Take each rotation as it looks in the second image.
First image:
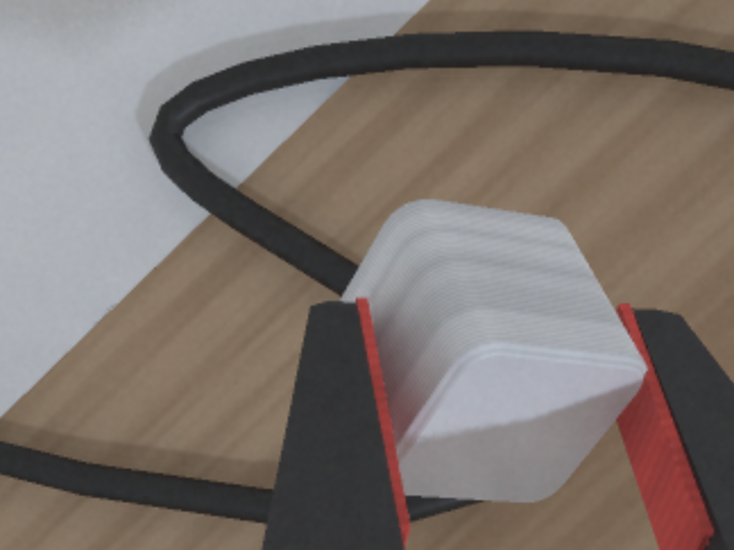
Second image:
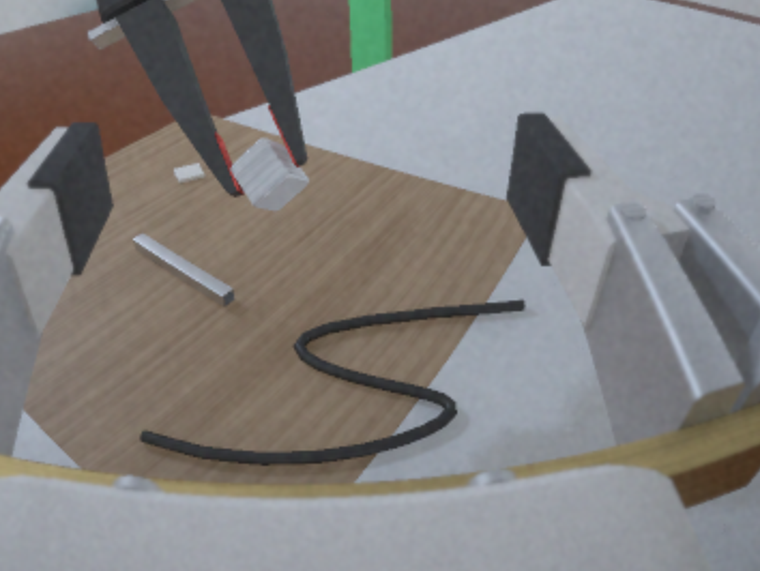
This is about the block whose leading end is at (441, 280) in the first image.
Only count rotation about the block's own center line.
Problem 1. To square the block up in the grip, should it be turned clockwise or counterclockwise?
Clockwise
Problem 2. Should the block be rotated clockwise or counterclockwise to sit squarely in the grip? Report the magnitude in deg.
16.4 degrees clockwise
